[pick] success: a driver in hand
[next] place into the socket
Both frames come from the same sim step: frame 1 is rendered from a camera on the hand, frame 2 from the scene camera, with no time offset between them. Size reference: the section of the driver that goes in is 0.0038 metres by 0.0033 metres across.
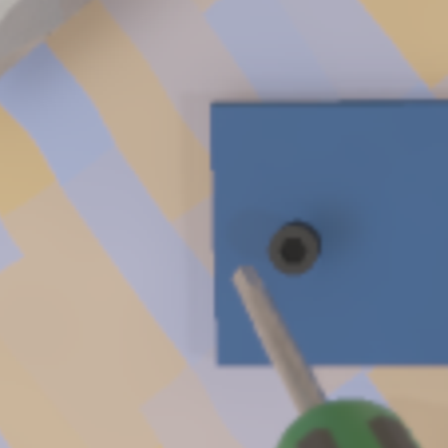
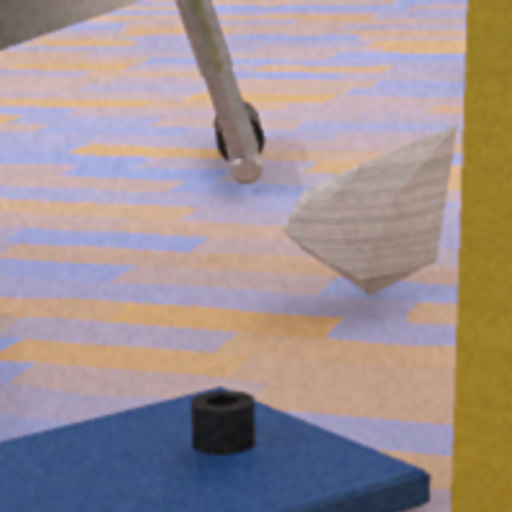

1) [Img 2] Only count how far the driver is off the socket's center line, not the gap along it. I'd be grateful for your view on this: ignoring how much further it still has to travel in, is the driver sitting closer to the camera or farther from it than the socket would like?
farther
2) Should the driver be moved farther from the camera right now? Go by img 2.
No
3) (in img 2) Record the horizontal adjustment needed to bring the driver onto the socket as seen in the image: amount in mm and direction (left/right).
3.2 mm left
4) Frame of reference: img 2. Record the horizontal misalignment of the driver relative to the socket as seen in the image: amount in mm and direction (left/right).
3.2 mm right
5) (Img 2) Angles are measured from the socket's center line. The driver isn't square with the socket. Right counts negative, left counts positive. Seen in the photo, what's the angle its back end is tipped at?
17.5°
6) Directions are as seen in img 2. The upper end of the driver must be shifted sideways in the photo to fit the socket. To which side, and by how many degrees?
Right, 17.5°
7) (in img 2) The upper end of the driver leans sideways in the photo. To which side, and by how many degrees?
Left, 17.5°
